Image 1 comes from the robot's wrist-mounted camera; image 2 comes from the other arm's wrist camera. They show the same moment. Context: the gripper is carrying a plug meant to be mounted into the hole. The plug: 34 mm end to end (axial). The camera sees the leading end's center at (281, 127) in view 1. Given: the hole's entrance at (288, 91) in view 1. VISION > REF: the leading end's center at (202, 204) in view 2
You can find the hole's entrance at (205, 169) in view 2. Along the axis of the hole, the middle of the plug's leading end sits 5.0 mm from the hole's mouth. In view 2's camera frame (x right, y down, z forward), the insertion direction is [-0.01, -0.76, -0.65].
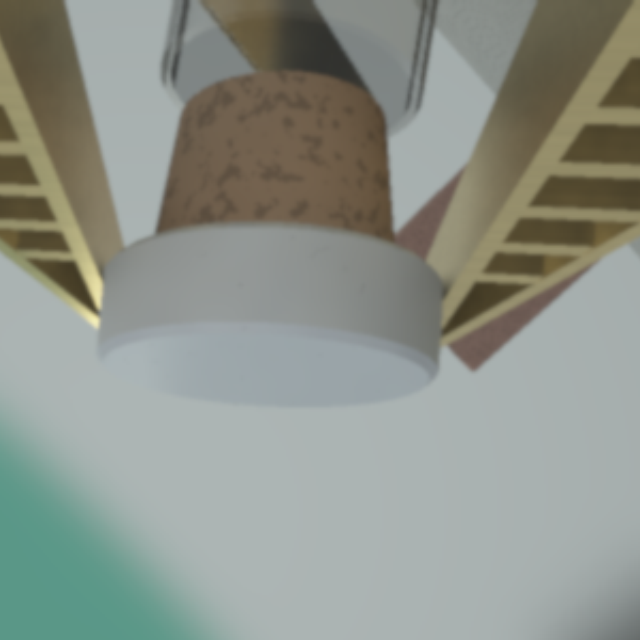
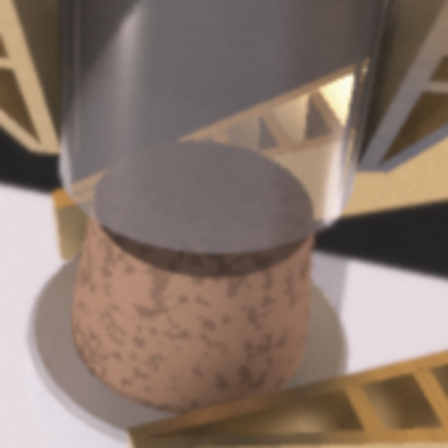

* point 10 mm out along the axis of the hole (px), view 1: (276, 162)
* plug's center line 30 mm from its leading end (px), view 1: (265, 345)
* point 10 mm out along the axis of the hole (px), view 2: (199, 236)
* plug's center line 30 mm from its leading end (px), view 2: (182, 368)
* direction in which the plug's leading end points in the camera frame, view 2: [0.00, -0.70, -0.71]
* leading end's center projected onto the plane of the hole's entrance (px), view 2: (205, 169)
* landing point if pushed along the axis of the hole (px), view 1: (287, 91)

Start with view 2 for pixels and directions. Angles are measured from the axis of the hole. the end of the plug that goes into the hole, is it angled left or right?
right

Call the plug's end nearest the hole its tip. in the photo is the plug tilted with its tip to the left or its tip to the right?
right

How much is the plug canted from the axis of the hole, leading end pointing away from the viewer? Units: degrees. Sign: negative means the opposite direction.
-5

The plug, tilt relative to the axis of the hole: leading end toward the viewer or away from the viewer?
toward

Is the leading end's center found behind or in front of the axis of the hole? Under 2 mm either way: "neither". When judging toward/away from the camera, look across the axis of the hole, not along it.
neither

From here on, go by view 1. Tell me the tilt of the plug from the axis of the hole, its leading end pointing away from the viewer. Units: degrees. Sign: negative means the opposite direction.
0
